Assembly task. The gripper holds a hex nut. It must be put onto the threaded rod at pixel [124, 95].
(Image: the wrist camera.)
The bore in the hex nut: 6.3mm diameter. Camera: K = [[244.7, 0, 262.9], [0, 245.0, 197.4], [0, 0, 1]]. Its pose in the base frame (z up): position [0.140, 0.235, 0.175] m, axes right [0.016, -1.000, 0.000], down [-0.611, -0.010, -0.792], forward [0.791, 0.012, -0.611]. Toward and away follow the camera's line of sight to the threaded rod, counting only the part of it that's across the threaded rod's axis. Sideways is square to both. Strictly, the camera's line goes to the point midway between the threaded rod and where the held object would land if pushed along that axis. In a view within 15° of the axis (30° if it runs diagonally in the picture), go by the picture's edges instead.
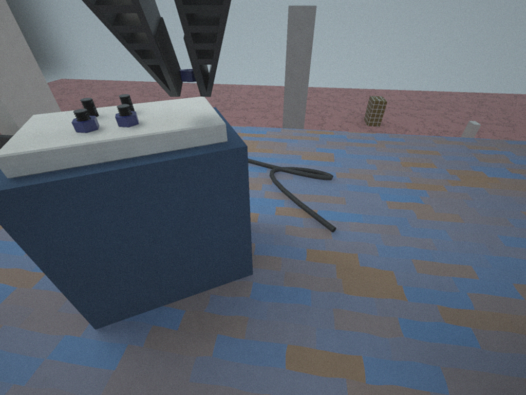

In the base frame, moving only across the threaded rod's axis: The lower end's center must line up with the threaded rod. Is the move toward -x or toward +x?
+x
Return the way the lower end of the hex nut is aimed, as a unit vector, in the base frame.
[-0.09, 0.00, -1.00]
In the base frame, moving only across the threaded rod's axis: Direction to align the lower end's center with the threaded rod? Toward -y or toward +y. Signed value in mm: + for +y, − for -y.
40.9
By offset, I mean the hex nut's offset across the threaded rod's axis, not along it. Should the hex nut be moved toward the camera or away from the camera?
away from the camera
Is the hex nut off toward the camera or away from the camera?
toward the camera
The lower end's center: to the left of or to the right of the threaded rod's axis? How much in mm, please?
Right, 35.1 mm
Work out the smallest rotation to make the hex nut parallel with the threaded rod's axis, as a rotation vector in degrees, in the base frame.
[0, -5, 0]
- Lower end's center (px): (191, 80)
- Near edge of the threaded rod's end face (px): (124, 96)
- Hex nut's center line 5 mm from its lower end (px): (189, 70)
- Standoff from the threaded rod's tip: 8.9 mm
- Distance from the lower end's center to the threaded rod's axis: 41.3 mm
